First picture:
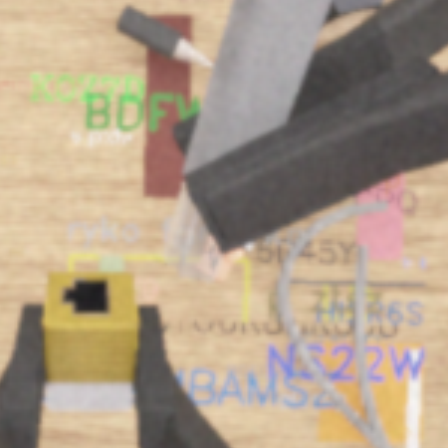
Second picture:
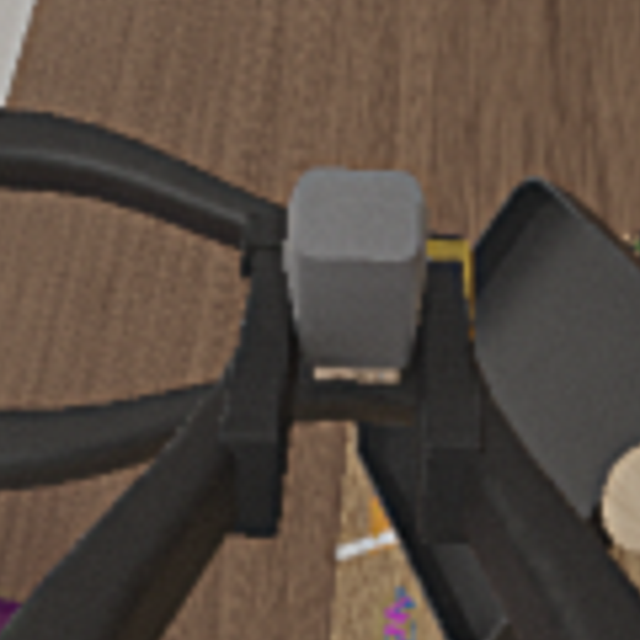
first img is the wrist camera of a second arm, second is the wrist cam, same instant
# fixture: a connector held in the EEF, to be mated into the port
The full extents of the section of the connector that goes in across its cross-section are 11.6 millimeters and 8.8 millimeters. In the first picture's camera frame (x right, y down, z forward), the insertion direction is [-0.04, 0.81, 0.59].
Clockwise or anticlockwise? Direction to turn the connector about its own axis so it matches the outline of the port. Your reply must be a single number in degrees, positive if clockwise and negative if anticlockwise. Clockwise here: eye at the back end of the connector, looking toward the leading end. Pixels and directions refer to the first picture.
-1
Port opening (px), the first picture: (91, 296)

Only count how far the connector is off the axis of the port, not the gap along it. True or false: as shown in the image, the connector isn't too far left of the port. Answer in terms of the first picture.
True

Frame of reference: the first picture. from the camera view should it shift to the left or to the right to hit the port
to the left
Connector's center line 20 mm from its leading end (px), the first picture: (224, 167)
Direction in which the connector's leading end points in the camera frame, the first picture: [-0.21, 0.79, 0.58]
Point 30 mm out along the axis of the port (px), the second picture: (423, 189)
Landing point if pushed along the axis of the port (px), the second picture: (356, 396)
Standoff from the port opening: 0.0142 m
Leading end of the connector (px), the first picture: (192, 263)
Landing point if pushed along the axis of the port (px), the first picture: (185, 322)
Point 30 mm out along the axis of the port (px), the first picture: (93, 164)
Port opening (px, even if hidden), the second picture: (412, 289)

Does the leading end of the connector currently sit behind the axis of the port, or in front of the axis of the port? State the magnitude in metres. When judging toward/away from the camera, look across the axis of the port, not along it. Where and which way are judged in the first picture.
In front, 0.0067 m

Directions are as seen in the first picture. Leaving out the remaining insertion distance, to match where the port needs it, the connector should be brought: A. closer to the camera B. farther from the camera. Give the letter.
B
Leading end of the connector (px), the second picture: (357, 358)

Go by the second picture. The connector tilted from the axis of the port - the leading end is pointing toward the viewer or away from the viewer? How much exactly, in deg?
Away, 10 degrees

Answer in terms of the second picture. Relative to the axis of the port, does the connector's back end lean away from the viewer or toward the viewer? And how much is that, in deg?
Toward, 10 degrees

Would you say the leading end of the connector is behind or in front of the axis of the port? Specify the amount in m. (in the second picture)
In front, 0.0195 m

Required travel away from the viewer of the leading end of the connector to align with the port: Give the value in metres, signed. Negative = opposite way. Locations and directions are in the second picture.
0.0195
